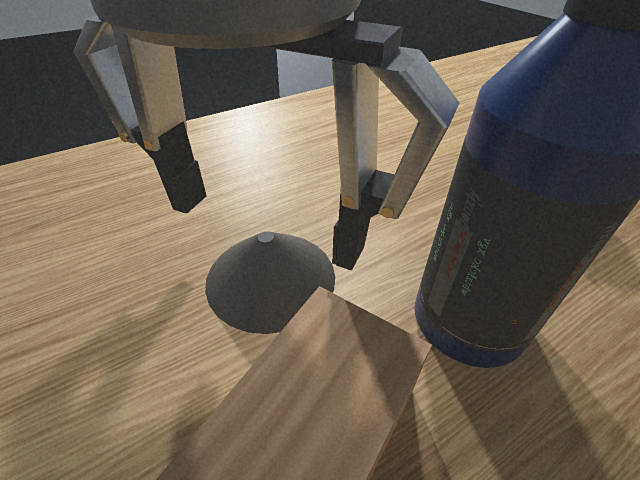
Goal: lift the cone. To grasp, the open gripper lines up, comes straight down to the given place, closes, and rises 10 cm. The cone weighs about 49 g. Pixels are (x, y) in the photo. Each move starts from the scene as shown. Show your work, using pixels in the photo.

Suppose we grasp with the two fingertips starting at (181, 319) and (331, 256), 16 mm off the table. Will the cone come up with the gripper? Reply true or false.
Way in: clear.
The fingers overlap it by 14 mm from their tips.
They meet a corner or a slope.
That's too steep for friction to hold.
Answer: false

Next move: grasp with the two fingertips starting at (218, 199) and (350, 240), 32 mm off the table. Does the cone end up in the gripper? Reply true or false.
Way in: clear.
Between the pads: nothing. They close 4 mm short of it.
Answer: false
